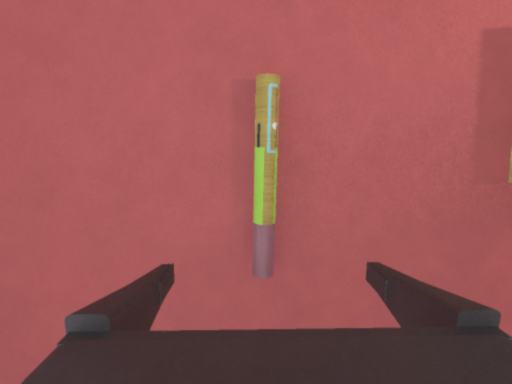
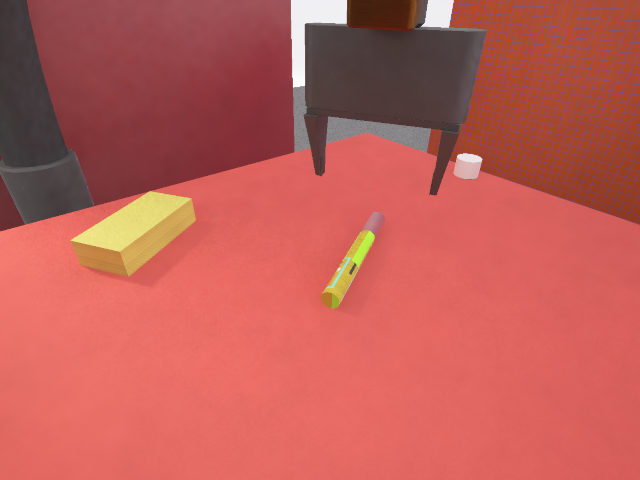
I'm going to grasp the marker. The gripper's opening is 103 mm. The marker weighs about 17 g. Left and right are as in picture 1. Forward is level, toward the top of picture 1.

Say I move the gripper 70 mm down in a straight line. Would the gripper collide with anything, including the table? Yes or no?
Yes
